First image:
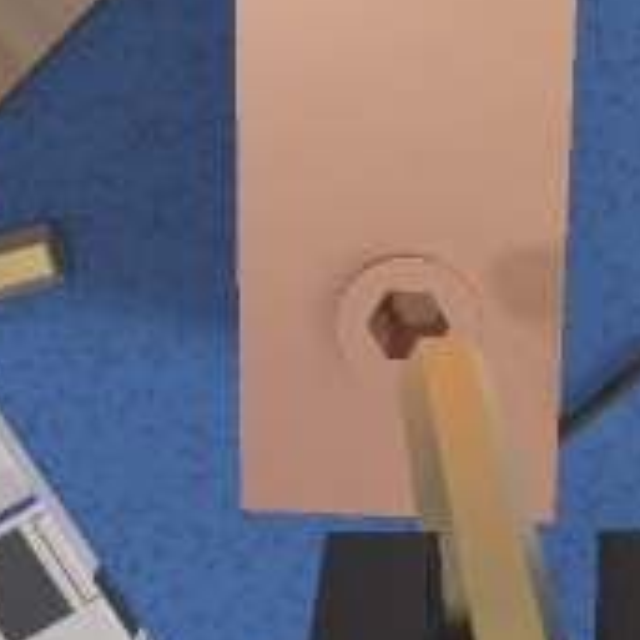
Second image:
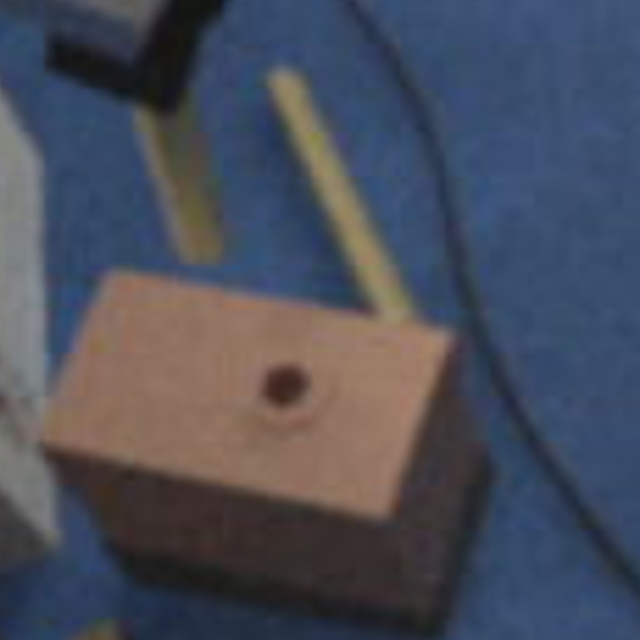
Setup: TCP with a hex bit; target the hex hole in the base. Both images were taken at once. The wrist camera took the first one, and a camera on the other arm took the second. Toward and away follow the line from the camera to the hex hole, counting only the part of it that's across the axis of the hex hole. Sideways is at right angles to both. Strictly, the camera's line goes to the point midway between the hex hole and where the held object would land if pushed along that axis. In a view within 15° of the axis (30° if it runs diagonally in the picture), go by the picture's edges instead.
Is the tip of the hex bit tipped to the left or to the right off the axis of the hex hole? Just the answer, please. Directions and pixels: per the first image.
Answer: left
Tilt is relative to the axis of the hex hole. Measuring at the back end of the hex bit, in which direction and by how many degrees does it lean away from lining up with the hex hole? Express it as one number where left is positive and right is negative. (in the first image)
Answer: -6.5°
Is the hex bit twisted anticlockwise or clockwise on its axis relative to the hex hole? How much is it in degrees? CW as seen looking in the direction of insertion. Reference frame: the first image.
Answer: anticlockwise, 3.3°
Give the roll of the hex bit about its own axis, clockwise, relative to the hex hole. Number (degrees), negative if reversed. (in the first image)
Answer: -3.3
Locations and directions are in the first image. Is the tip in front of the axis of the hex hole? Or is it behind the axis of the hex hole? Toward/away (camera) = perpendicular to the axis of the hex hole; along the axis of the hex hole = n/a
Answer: in front
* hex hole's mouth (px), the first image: (408, 325)
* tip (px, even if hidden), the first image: (443, 372)
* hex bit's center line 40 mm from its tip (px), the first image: (498, 631)
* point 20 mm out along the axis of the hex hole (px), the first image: (397, 410)
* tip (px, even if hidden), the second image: (206, 249)
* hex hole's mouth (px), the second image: (285, 385)
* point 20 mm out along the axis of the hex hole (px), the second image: (255, 314)
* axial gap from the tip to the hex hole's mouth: 28.2 mm
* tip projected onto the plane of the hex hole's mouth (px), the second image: (251, 354)
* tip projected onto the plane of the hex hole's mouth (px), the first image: (451, 257)
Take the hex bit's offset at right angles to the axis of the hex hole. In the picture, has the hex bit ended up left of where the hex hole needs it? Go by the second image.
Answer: Yes
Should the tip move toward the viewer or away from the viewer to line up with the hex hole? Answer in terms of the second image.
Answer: toward
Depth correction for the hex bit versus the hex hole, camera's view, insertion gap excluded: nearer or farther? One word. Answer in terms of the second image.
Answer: nearer
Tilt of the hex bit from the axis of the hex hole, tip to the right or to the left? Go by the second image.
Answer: left
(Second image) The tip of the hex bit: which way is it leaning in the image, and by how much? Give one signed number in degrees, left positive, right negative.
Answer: 3.9°
